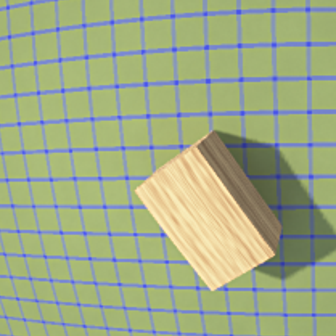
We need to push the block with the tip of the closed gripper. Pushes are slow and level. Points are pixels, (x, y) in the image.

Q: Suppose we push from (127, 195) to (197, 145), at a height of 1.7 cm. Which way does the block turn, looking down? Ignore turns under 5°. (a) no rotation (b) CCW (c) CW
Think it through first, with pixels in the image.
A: In the image, it goes mostly right.
The center of mass is at (212, 209).
The push's line passes above the center of mass.
Pushing right, above the center of mass, turns it clockwise.
Answer: c
